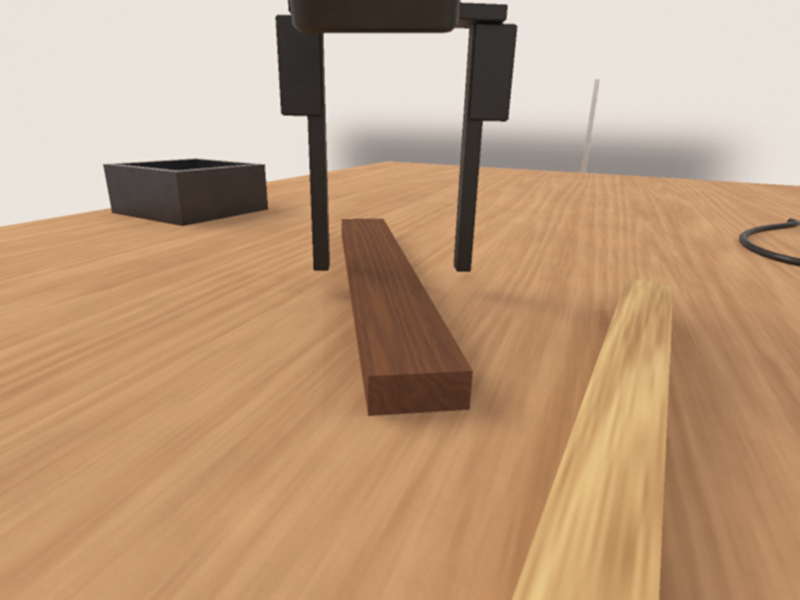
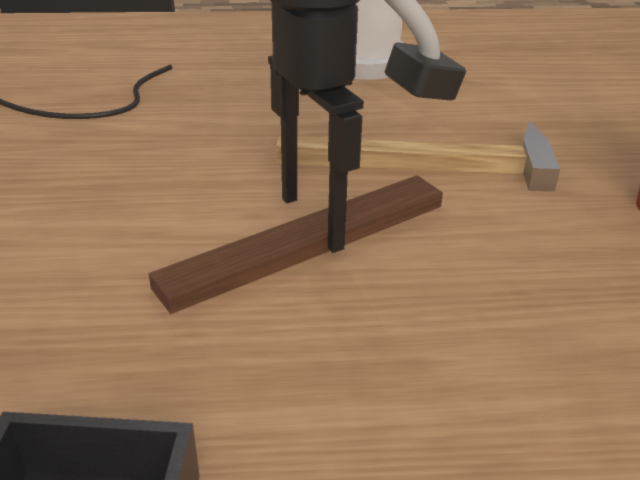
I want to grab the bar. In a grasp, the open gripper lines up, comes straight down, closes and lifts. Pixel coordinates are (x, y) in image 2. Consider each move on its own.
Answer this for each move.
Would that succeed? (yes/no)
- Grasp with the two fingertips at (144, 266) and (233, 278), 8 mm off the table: no
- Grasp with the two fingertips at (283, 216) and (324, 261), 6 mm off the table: yes
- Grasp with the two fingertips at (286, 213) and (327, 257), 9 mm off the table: yes
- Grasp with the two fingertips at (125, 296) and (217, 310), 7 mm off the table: no
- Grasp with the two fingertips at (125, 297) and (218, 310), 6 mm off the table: no
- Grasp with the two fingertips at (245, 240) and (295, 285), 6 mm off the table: yes
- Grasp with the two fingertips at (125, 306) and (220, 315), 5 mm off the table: no
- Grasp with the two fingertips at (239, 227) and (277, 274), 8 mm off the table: yes
